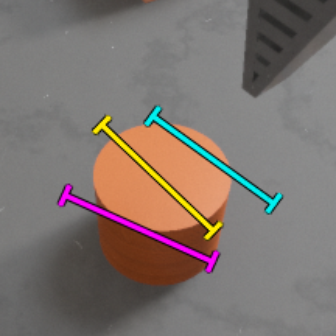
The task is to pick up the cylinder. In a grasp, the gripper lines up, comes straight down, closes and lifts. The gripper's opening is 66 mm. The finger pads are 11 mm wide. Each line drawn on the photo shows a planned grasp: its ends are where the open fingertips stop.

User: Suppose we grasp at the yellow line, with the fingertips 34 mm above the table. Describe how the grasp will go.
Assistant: It's held firmly, and lifts cleanly.
